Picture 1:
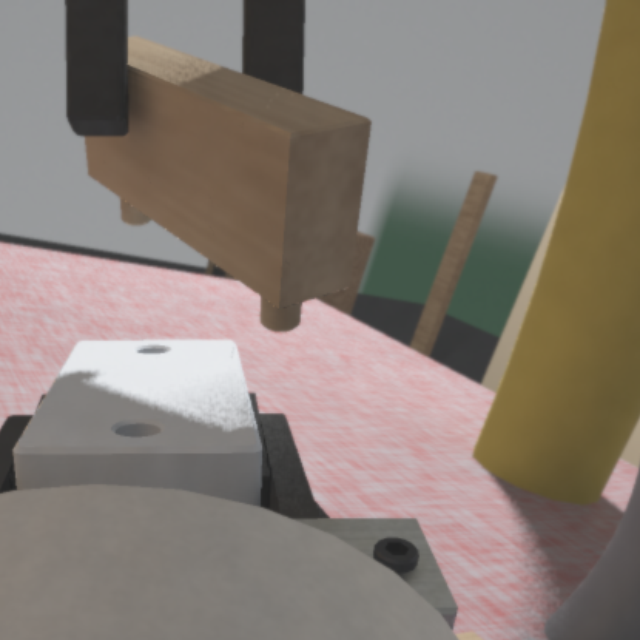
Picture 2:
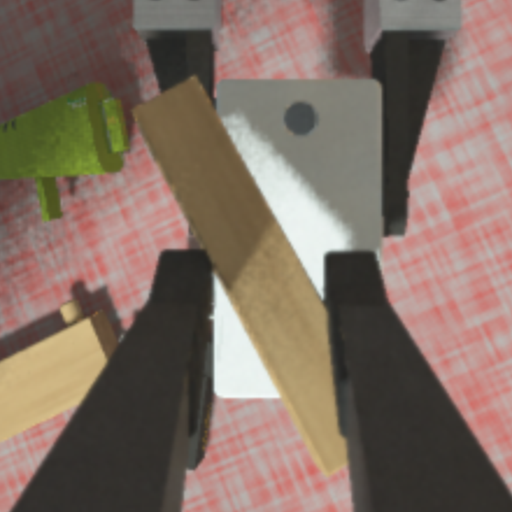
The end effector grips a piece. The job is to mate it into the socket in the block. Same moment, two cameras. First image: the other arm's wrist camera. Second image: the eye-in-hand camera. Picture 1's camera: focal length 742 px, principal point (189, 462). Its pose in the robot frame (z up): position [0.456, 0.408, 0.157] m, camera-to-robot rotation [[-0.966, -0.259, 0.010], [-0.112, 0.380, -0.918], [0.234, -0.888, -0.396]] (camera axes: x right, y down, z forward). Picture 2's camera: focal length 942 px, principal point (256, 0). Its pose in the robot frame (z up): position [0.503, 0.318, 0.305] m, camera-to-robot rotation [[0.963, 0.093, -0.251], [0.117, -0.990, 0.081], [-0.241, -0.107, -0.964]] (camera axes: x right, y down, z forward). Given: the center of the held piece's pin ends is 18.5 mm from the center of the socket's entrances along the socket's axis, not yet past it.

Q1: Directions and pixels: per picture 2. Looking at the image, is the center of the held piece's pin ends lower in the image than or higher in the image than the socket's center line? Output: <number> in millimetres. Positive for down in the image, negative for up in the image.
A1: 4.8

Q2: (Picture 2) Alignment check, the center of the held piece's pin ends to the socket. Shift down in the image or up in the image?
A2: up

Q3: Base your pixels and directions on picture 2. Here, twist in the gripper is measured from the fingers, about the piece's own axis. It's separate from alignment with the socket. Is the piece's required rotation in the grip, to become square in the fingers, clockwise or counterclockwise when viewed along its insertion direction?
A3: Clockwise

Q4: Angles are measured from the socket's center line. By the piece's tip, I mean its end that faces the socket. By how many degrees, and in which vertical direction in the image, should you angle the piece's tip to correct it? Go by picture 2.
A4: 17° up

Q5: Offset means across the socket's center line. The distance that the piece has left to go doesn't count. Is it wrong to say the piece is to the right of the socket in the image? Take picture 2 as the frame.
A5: Yes

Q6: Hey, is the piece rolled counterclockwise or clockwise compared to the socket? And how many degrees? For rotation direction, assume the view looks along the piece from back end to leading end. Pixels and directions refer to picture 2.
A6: 30 deg counterclockwise

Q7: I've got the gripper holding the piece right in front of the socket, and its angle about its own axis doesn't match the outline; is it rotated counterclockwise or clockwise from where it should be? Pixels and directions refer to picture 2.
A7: It's rotated 30° counterclockwise from where it should be.

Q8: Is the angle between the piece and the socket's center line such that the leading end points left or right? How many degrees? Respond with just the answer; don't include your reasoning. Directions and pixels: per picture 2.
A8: 1 deg left
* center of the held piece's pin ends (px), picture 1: (199, 266)
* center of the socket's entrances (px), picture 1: (146, 381)
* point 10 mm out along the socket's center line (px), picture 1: (144, 323)
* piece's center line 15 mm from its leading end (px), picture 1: (198, 174)
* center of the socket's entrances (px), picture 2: (300, 235)
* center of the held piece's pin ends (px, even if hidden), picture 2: (254, 279)
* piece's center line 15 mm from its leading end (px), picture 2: (255, 270)
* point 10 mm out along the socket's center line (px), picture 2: (302, 244)
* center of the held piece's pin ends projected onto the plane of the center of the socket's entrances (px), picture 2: (254, 259)
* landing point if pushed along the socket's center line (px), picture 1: (199, 373)

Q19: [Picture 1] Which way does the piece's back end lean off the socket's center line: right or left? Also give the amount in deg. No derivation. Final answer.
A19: 1 deg left
